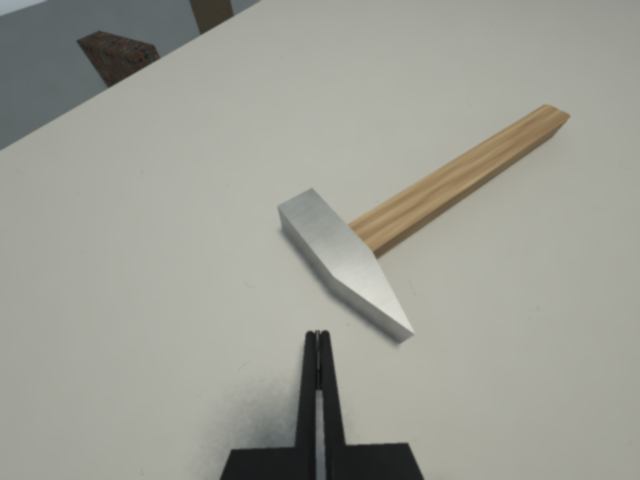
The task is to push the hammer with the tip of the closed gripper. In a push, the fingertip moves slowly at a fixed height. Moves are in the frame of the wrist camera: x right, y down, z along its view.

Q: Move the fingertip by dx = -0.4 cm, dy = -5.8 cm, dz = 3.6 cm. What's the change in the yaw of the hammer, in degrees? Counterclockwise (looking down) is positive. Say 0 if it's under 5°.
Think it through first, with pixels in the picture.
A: The push goes from [317, 347] to [311, 228].
In the picture, it goes mostly up.
The center of mass is at [355, 239].
The push's line passes left of the center of mass.
Pushing up, left of the center of mass, turns it clockwise.
Answer: -11
